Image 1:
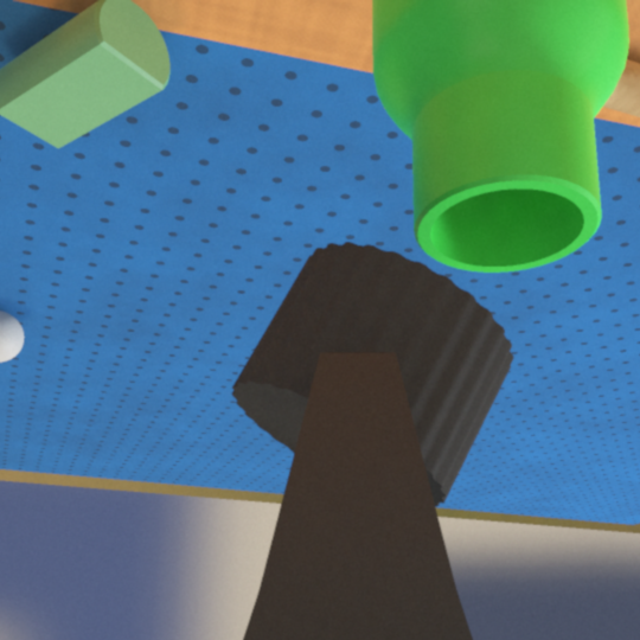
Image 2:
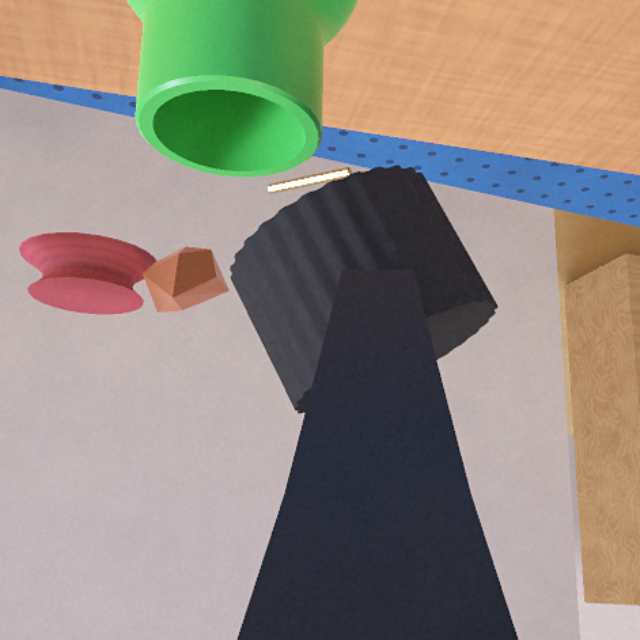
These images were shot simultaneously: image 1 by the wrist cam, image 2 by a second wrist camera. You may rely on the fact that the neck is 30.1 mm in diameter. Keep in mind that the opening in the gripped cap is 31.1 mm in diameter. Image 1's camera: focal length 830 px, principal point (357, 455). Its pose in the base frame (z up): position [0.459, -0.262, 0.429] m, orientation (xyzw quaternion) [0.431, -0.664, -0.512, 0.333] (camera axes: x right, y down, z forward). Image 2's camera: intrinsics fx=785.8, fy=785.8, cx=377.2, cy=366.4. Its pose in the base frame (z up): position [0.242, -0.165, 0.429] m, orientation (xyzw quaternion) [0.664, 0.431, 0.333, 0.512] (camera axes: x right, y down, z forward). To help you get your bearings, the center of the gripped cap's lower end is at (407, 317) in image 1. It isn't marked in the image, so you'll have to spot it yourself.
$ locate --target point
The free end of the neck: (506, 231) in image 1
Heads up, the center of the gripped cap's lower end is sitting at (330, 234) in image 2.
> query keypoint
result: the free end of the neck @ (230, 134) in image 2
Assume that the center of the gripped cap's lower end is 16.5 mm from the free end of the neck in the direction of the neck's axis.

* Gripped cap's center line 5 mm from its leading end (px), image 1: (393, 343)
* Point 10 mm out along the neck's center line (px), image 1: (509, 287)
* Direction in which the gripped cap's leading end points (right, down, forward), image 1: [0.45, -0.86, 0.25]
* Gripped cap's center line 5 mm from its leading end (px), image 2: (344, 259)
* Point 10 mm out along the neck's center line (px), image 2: (227, 189)
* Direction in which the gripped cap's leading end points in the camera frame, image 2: [-0.45, -0.87, 0.20]
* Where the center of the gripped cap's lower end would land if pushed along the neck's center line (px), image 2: (332, 143)
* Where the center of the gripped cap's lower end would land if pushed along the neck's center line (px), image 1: (405, 222)

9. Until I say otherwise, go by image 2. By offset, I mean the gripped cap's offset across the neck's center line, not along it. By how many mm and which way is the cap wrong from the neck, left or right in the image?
16.8 mm right

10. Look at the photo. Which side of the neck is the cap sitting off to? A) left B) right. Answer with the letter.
B

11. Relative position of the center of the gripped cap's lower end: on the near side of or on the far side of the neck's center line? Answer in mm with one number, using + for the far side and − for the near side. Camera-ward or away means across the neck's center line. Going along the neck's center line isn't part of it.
+0.6

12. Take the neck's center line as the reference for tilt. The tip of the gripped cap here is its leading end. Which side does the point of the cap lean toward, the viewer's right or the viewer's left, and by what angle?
The viewer's left, 27°

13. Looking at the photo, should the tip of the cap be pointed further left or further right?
It should be pointed further right.
